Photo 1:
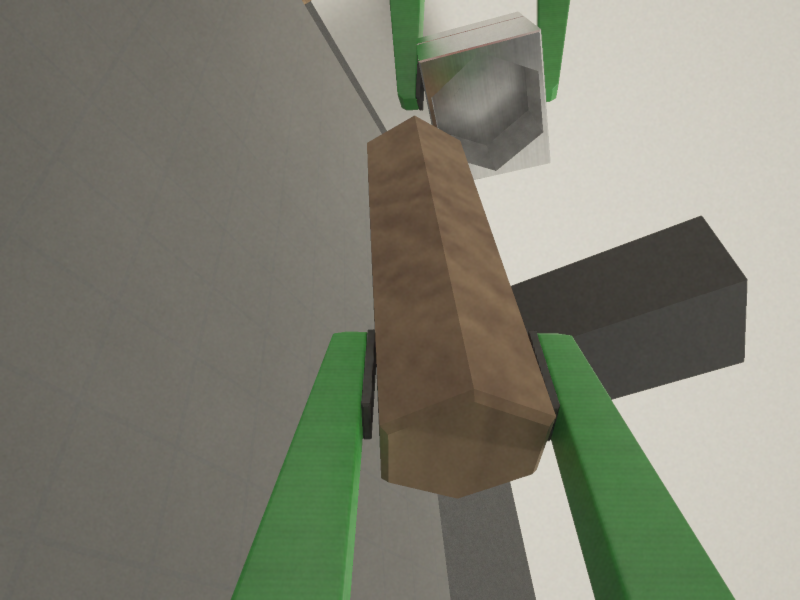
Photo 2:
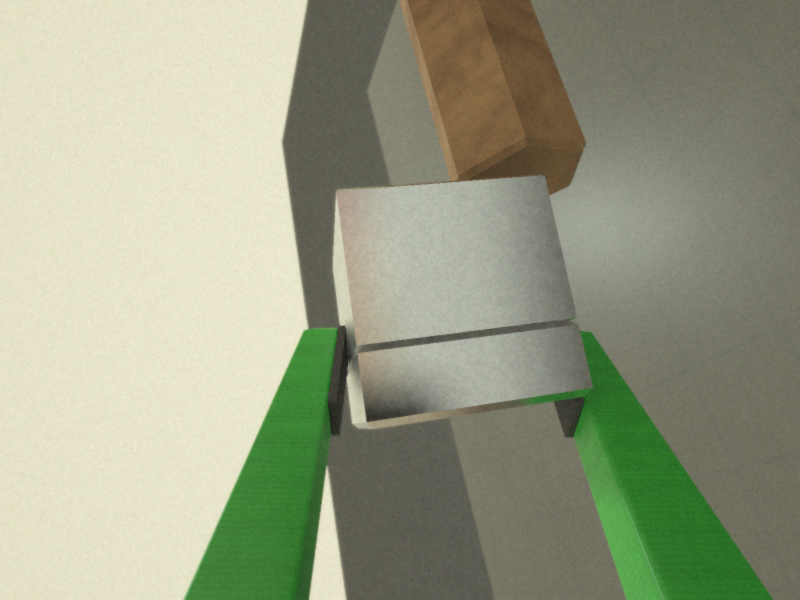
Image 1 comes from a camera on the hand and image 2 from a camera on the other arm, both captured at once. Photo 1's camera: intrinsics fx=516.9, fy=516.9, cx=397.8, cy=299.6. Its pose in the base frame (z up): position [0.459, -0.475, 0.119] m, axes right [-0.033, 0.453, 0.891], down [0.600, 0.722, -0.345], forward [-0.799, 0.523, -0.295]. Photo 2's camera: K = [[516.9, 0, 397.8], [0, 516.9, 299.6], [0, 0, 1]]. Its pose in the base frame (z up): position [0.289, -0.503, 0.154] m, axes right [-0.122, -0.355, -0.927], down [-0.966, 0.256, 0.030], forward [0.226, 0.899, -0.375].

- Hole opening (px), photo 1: [488, 115]
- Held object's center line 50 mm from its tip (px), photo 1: [435, 290]

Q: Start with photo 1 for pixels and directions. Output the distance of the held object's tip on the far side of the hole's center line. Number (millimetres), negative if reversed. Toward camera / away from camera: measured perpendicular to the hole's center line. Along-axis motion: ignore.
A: 4.6

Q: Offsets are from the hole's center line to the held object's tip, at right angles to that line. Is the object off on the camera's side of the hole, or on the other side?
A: the other side

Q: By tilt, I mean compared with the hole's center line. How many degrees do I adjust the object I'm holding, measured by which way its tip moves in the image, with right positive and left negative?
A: 3°

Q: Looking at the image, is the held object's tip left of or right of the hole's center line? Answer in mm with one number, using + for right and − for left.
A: -21.8

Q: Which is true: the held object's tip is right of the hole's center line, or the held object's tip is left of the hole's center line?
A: Left
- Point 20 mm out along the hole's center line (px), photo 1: [499, 141]
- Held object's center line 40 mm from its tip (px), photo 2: [467, 26]

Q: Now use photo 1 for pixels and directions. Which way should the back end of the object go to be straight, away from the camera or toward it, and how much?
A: Toward the camera, 7 degrees.
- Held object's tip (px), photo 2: [519, 183]
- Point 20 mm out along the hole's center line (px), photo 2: [404, 122]
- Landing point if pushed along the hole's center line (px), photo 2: [528, 226]
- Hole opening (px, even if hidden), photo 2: [421, 226]
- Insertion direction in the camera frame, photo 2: [0.15, 0.97, -0.22]

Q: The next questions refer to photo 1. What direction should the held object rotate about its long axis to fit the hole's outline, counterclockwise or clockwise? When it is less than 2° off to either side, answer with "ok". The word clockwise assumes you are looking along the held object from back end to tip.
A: Counterclockwise
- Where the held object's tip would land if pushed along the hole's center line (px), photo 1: [412, 152]
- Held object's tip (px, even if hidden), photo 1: [412, 164]

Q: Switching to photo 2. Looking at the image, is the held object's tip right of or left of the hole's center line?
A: Right

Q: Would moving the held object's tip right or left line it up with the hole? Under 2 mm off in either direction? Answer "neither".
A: Left

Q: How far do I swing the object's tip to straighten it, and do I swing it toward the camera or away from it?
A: 5°, away from the camera

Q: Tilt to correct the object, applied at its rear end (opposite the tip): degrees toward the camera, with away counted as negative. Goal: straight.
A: 5°
